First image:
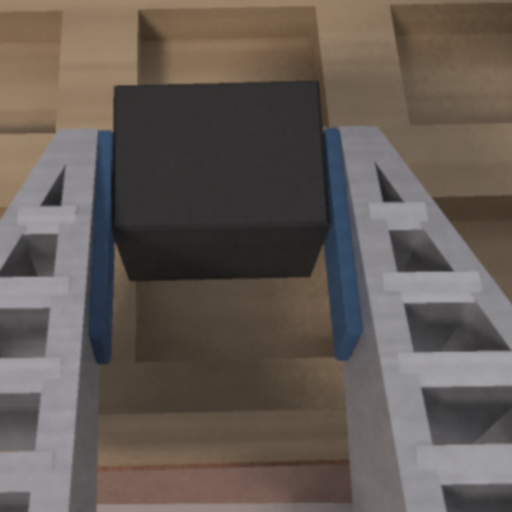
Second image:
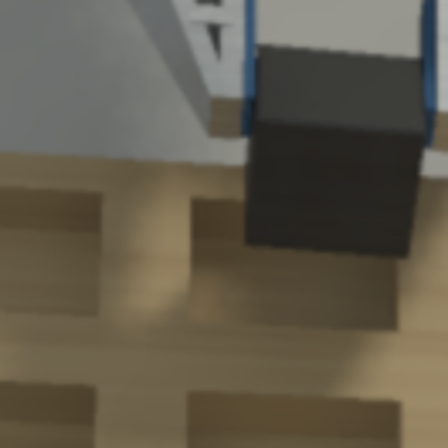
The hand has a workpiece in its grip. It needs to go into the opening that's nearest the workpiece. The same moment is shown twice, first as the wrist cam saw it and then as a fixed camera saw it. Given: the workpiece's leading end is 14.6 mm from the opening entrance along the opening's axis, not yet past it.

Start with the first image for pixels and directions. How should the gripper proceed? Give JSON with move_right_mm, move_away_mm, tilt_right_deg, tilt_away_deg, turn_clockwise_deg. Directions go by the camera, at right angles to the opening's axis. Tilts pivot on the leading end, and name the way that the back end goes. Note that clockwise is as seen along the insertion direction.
{"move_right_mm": 4.2, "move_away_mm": -2.7, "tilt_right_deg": 1, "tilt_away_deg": 8, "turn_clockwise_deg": -1}
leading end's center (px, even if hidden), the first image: (217, 216)
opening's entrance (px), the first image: (241, 276)
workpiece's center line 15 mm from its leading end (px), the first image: (218, 179)
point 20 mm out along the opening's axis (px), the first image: (248, 219)
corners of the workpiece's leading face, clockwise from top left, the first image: (133, 161), (299, 157), (306, 275), (132, 279)
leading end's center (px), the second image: (325, 215)
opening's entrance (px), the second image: (294, 264)
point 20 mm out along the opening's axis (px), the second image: (302, 173)
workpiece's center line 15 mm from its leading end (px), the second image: (335, 136)
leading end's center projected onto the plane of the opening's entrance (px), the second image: (319, 281)
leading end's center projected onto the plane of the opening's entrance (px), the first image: (215, 258)
